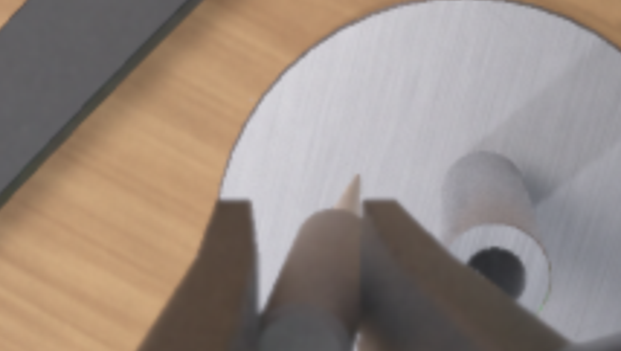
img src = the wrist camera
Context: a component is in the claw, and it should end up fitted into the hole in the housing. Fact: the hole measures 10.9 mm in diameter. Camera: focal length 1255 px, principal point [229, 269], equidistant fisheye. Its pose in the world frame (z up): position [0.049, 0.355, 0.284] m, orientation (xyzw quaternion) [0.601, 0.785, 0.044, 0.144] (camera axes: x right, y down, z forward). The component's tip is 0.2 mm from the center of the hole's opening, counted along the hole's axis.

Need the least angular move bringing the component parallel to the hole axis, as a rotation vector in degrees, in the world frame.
[1, -3, 0]
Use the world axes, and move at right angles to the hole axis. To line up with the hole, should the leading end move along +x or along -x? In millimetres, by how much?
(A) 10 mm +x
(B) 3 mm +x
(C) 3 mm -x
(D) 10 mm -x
A
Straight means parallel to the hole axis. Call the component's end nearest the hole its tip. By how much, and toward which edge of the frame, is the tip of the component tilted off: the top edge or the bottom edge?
3° toward the top edge
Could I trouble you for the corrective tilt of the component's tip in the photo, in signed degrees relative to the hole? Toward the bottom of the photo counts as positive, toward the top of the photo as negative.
+3°
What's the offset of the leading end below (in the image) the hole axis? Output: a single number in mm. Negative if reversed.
-16
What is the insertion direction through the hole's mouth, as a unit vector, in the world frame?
[0.00, 0.00, -1.00]
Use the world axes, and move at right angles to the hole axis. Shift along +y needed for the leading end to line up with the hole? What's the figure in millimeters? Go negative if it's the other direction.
26
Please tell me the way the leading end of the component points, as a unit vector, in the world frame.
[-0.05, -0.01, -1.00]
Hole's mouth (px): [494, 278]
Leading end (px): [357, 177]
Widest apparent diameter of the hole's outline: 65 px
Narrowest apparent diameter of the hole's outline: 63 px
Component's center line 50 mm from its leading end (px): [327, 268]
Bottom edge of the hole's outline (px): [492, 310]
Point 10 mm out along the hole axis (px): [496, 294]
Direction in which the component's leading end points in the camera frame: [0.17, -0.30, 0.94]
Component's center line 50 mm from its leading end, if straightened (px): [327, 246]
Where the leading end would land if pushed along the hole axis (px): [357, 177]
